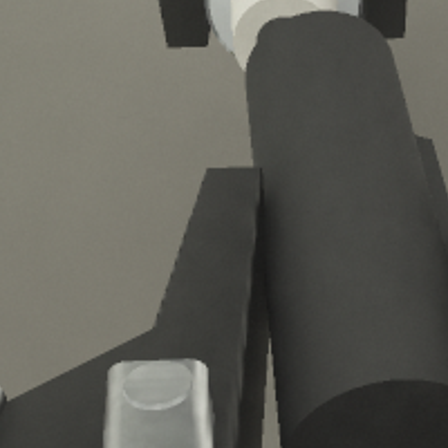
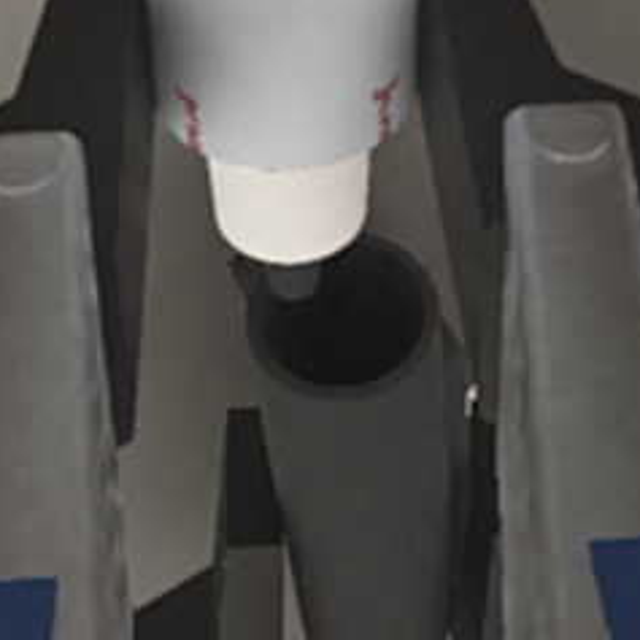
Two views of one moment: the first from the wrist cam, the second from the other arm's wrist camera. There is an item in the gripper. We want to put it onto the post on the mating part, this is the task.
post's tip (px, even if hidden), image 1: x=284, y=72
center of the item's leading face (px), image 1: x=320, y=73
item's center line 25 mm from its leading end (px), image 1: x=346, y=217
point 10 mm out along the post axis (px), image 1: x=284, y=111
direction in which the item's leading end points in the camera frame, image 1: [-0.17, -0.59, 0.79]
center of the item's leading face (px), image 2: x=342, y=312
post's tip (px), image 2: x=293, y=281
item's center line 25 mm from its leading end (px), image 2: x=360, y=463
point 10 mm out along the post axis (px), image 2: x=296, y=363
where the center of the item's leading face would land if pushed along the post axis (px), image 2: x=341, y=287
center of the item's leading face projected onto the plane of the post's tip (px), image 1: x=319, y=63

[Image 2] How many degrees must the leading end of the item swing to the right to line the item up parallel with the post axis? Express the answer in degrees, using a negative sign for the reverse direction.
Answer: +4

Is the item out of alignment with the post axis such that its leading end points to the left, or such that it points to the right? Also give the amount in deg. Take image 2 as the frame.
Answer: 4° left

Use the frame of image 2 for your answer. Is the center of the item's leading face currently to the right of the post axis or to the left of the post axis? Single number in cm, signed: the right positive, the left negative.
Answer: +0.40

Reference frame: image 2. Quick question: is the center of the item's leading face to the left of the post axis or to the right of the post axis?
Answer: right

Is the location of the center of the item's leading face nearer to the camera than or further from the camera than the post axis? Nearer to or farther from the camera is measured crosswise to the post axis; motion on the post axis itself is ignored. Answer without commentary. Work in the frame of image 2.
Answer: nearer

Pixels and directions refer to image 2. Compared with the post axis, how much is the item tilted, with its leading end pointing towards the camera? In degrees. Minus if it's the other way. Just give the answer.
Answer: +9

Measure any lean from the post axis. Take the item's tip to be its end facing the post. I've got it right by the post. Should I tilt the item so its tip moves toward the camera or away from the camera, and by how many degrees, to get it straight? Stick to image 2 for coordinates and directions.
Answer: Tip away from the camera, 9°
